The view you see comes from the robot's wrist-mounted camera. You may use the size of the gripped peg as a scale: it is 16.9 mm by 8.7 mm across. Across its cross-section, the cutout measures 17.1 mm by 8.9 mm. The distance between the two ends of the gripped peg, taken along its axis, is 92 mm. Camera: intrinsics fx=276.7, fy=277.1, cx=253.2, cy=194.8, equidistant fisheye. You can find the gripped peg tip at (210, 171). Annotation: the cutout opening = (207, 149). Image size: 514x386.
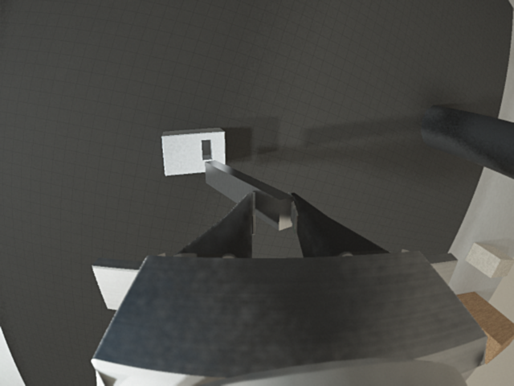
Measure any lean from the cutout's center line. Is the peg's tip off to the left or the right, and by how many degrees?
The left, 17°
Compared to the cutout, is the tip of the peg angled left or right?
Left.
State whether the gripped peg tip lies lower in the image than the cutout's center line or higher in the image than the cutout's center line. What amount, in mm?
13 mm lower
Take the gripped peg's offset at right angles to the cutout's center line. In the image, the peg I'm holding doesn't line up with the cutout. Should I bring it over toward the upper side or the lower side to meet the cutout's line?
upper
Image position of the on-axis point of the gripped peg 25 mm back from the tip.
(225, 179)
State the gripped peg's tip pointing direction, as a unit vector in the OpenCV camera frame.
[-0.55, -0.30, 0.78]
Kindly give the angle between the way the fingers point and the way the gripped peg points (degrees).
33
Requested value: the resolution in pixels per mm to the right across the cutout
1.2
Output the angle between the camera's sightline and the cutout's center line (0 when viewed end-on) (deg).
13
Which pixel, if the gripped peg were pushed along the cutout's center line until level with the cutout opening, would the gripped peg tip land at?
(207, 165)
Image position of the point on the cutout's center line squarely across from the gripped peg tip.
(210, 154)
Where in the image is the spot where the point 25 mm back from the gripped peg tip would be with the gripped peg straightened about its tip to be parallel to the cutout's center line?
(215, 181)
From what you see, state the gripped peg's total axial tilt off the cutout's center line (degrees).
17
